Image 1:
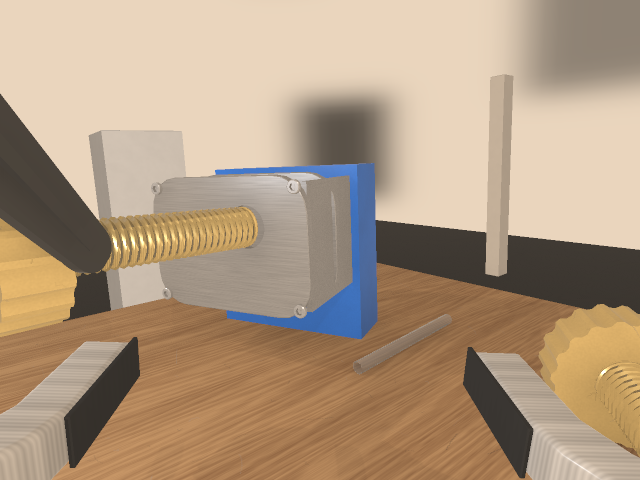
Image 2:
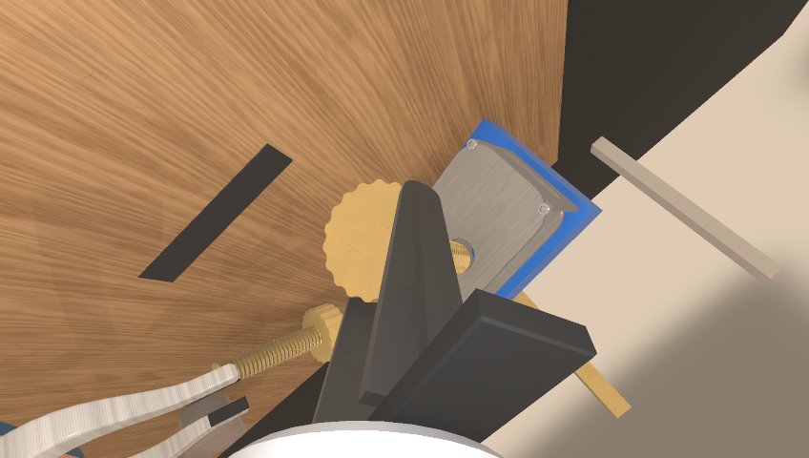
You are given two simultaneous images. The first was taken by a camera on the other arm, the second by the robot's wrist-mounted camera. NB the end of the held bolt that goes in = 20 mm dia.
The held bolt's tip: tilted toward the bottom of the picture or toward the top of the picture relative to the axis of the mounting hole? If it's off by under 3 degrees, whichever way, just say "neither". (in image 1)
Down
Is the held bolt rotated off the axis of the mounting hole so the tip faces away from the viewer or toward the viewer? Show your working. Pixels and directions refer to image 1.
If it were straight, the held bolt would be seen about 37° from end-on
It's seen about 52° from end-on
Its tail end leans 52 - 37 = 15° away from the viewer, so its tip points toward the viewer
=> Toward
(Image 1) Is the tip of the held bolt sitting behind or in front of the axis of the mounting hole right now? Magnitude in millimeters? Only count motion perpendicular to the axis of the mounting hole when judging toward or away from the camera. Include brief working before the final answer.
Image 1: tip at (245, 226), mounting hole at (245, 227)
Image 2: tip at (455, 259), mounting hole at (459, 255)
Let g be the gap along the axis, d the offset away from image 1's camera, and s the offset downward in image 1
s ≈ -0.3 mm
In image 1 it looks 0.0 mm out along the axis: 0.6 g + 0.8 d = 0.0
In image 2 it looks 2.7 mm out along the axis: 0.51 g - 0.54 d + 0.67 s = 2.7
Solving: g = 3.2 mm, d = -2.4 mm
=> In front, 2.4 mm
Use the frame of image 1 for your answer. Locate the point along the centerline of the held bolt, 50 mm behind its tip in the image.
(145, 239)
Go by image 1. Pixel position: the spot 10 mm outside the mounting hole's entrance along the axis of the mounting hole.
(233, 230)
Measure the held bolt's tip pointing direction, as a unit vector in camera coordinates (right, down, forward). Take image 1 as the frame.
[0.67, -0.11, 0.74]
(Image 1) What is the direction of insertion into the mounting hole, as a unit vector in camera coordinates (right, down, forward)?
[0.44, -0.17, 0.88]
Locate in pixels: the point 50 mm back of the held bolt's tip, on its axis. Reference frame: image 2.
(424, 251)
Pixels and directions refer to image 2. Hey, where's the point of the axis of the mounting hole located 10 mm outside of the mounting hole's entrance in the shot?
(450, 256)
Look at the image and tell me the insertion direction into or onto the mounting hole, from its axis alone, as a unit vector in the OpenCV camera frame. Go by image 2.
[0.62, -0.02, 0.78]
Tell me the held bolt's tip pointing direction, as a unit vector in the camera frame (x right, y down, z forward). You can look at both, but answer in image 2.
[0.43, 0.14, 0.89]
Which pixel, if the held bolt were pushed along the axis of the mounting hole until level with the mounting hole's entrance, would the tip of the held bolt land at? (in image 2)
(458, 258)
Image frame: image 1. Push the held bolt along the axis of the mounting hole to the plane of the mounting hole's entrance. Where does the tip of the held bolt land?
(249, 225)
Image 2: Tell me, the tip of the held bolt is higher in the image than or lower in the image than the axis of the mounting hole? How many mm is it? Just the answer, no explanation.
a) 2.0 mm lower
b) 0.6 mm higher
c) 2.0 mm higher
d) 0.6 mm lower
a
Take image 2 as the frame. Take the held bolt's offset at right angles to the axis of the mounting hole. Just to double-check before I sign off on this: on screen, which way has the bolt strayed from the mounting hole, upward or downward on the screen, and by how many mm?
Downward, 2.0 mm
